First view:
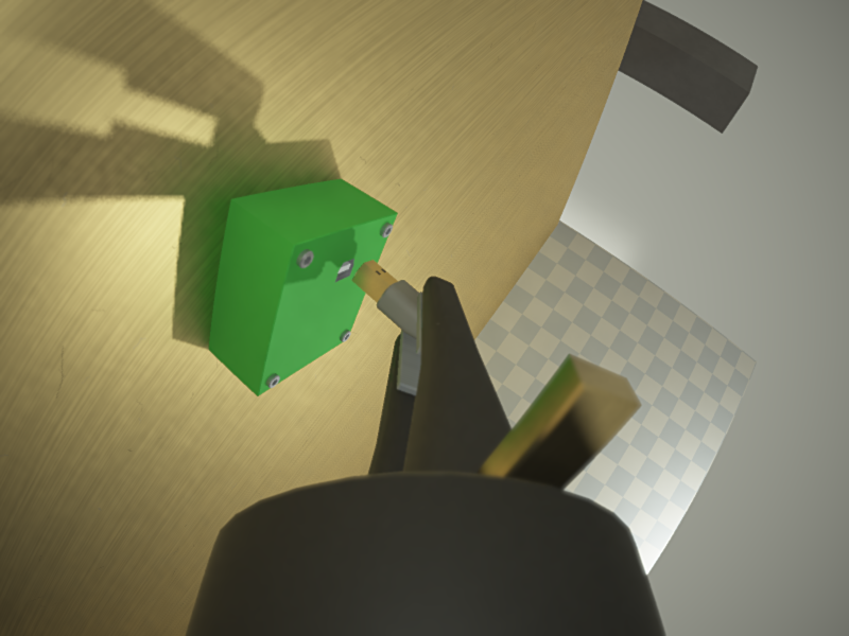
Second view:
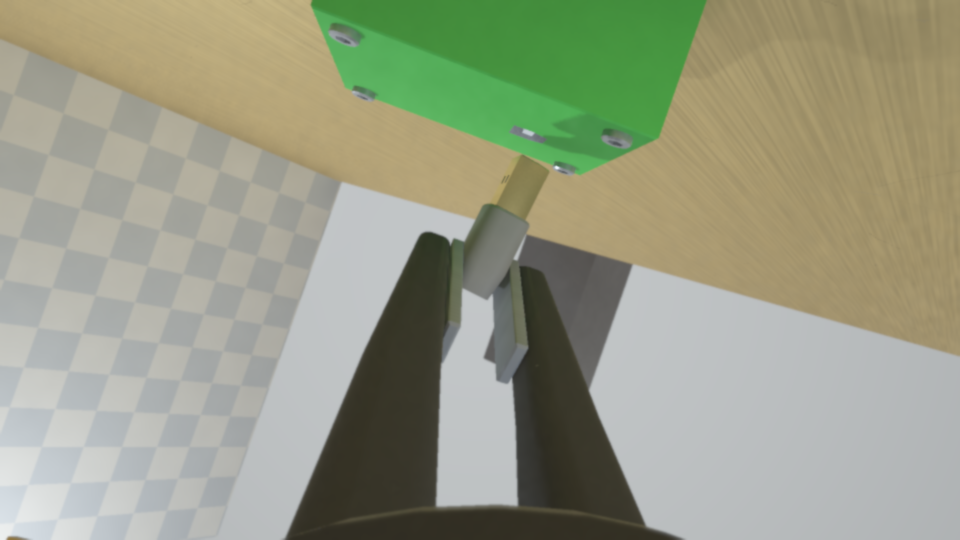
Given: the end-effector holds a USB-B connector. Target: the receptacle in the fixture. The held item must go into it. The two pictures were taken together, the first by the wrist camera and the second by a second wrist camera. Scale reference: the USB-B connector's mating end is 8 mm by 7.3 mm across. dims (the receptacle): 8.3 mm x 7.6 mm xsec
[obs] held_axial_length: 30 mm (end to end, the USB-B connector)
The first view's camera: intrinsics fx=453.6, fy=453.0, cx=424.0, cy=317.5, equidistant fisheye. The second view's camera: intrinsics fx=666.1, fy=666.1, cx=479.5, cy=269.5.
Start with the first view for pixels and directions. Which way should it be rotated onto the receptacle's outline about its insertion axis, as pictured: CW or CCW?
CCW
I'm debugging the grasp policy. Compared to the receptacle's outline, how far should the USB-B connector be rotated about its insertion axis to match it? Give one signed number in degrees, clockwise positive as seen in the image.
-5°
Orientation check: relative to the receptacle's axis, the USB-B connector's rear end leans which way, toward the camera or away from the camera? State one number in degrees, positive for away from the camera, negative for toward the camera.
+5
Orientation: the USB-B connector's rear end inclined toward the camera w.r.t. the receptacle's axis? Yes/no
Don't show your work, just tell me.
No
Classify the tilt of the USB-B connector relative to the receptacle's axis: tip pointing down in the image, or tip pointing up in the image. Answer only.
Up
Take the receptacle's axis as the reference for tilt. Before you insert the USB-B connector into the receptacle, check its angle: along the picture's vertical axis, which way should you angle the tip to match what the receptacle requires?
Down
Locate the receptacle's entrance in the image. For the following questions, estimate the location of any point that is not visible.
(345, 269)
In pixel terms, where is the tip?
(363, 269)
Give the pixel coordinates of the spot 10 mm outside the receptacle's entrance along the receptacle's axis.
(368, 286)
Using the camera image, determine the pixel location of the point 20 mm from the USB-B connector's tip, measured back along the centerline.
(408, 308)
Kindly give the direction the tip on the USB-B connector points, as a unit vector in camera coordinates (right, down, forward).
[-0.75, -0.65, 0.15]
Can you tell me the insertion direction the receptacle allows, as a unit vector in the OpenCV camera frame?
[-0.80, -0.56, 0.23]
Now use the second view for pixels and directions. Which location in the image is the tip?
(531, 163)
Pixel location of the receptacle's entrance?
(528, 135)
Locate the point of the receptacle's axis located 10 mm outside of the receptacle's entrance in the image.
(512, 179)
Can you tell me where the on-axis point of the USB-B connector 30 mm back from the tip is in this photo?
(468, 288)
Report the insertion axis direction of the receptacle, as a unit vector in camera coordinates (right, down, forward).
[0.33, -0.94, 0.01]
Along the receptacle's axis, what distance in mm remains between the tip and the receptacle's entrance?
5 mm
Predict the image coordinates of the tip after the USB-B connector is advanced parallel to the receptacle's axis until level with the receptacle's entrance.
(539, 141)
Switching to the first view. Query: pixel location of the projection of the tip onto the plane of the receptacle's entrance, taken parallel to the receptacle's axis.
(351, 261)
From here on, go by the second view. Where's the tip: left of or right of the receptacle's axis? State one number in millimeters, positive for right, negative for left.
+3
